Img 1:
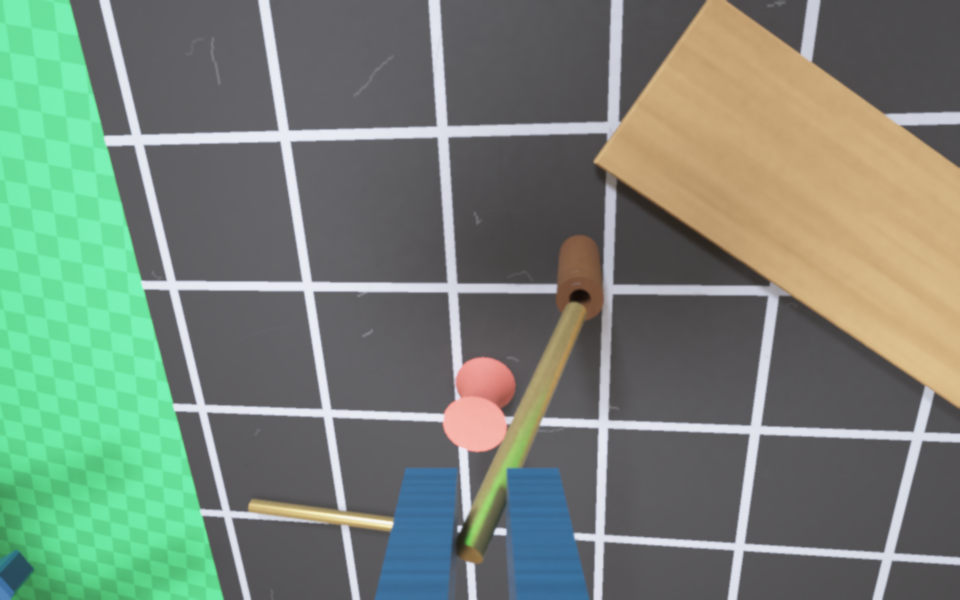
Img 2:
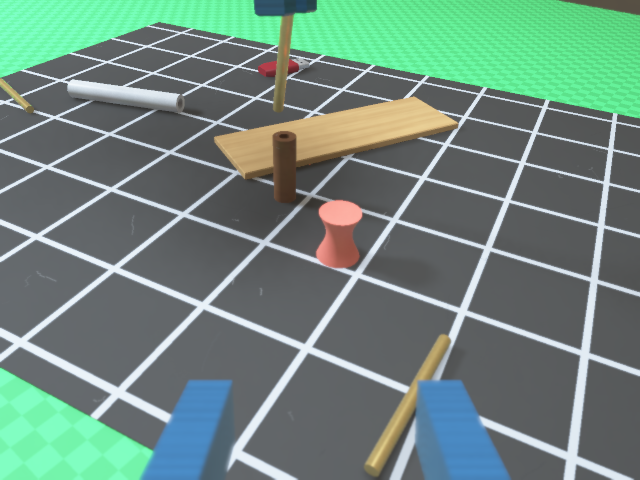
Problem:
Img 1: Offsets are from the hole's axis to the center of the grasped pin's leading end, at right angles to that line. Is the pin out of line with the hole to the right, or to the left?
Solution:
left
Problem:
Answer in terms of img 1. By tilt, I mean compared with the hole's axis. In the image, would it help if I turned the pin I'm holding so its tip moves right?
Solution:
No
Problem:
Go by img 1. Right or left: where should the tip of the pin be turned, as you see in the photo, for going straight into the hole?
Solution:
left
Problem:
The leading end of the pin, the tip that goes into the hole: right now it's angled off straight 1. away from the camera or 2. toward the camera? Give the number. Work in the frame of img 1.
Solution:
2
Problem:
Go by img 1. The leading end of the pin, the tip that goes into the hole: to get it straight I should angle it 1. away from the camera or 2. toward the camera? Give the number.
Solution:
1
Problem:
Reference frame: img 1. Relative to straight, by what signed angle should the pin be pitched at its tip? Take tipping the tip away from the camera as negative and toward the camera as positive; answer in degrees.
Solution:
-15°
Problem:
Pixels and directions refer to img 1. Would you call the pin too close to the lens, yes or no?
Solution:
Yes
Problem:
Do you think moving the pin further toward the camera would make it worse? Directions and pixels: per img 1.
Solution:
Yes
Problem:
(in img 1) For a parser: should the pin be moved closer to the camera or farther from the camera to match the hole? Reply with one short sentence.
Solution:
It should be moved farther from the camera.
